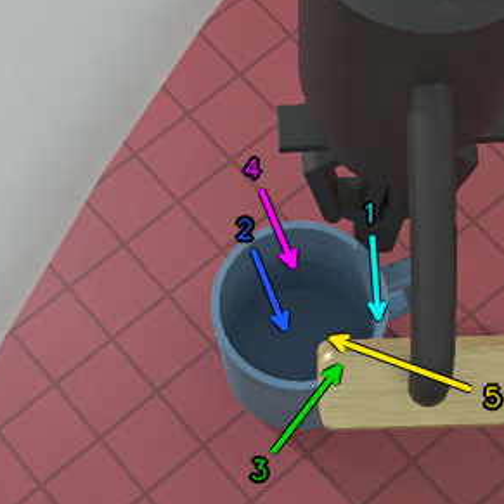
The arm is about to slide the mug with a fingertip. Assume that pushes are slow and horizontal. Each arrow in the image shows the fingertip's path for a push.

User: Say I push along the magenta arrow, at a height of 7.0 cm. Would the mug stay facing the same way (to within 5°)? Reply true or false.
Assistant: true
